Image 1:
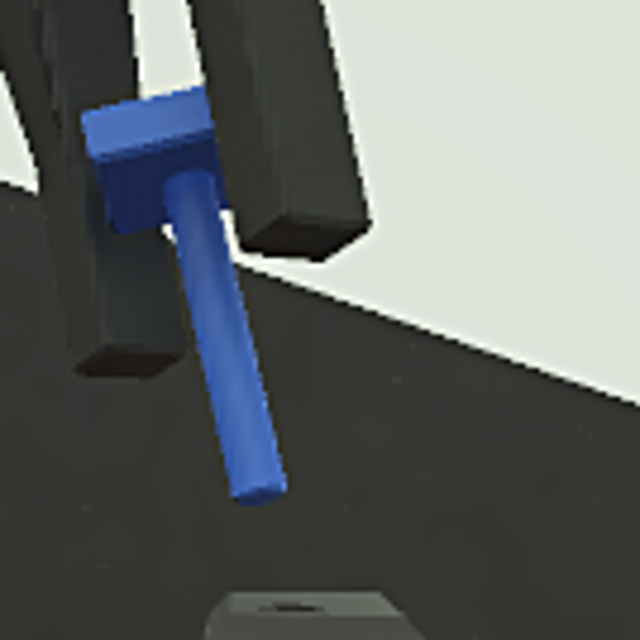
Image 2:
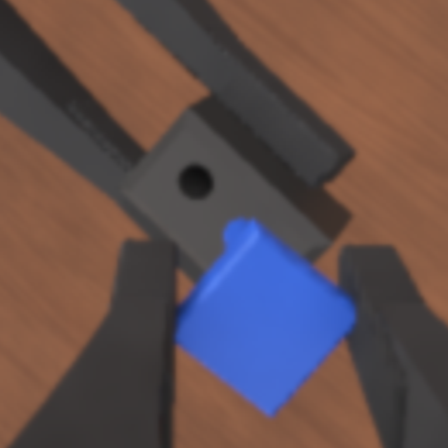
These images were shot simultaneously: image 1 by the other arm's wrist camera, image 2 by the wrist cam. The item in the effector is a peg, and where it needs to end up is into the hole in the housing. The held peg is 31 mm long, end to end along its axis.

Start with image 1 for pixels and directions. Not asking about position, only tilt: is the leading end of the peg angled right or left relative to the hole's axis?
right
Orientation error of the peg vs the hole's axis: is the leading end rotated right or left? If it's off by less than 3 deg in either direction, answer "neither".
right
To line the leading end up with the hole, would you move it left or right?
right
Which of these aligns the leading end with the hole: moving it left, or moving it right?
right
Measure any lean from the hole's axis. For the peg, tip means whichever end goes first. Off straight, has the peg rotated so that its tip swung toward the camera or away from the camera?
Toward the camera
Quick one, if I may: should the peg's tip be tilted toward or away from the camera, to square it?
Away
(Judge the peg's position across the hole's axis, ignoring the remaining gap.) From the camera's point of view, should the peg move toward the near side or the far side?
Toward the near side.
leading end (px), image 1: [261, 498]
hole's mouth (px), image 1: [291, 607]
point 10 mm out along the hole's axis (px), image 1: [292, 468]
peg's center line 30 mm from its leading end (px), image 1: [179, 149]
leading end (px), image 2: [240, 234]
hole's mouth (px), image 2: [195, 182]
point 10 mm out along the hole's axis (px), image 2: [170, 201]
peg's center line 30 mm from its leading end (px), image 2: [263, 321]
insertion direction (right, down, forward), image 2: [0.31, -0.20, 0.93]
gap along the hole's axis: 7.7 mm
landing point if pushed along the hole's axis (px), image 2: [256, 218]
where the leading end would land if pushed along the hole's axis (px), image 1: [260, 598]
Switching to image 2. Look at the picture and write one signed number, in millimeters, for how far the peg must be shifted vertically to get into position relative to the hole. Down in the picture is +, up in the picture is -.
-4.2 mm
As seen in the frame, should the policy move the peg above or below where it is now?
Above
